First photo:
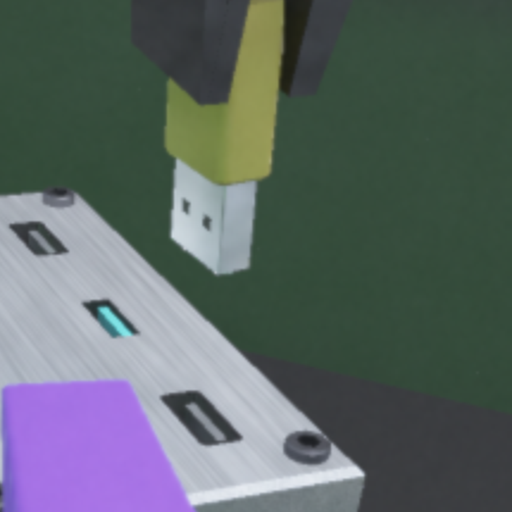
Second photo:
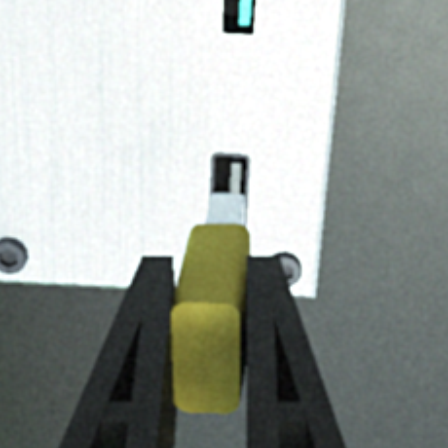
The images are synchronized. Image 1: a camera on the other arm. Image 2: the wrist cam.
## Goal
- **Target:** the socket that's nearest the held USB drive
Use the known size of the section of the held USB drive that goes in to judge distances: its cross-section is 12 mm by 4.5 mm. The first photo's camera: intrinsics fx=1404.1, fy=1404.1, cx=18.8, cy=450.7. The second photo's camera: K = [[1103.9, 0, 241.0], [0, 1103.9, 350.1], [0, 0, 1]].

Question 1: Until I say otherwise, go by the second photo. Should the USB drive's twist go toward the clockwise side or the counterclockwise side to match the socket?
clockwise
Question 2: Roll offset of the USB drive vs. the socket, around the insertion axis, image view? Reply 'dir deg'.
ccw 3
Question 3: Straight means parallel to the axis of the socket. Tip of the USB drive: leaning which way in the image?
Right
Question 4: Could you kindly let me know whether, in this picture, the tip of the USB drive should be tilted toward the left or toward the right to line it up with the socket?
The tip should be tilted toward the left.
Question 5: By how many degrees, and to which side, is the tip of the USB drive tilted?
3° to the right
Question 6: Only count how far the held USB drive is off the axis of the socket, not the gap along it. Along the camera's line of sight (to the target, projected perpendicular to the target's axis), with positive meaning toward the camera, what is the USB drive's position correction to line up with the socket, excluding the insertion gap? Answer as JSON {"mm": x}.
{"mm": -3.2}
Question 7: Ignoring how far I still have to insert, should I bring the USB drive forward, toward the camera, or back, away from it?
I should bring it back.
